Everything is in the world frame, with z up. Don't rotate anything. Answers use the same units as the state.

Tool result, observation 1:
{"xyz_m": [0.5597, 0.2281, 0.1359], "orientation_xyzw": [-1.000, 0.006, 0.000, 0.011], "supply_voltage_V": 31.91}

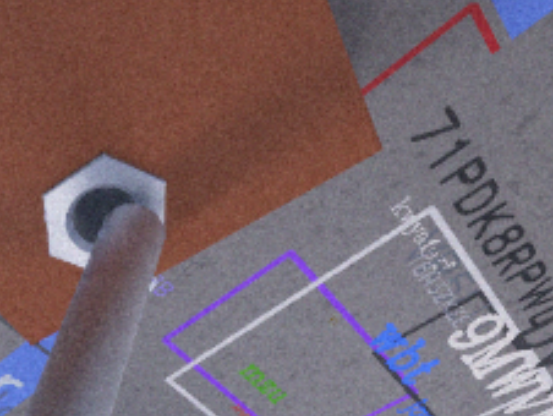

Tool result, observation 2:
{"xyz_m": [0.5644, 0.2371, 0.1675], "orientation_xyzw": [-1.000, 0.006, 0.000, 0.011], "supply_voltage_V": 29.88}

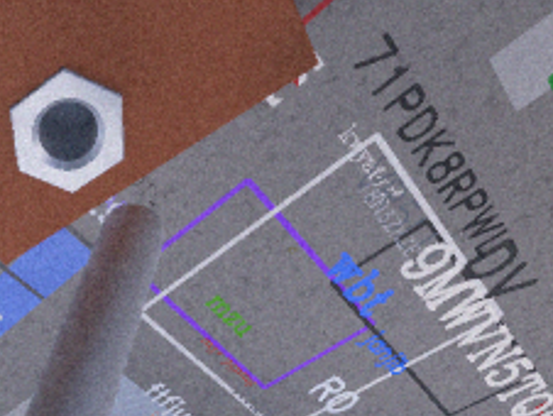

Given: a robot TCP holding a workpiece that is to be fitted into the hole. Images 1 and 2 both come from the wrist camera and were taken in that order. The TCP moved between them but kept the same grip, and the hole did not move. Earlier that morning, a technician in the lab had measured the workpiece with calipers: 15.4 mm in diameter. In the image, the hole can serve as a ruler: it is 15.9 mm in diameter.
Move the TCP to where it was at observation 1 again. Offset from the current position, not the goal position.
[-0.0047, -0.0090, -0.0316]

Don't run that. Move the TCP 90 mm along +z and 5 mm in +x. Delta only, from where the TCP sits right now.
[0.0050, 0.0000, 0.0900]
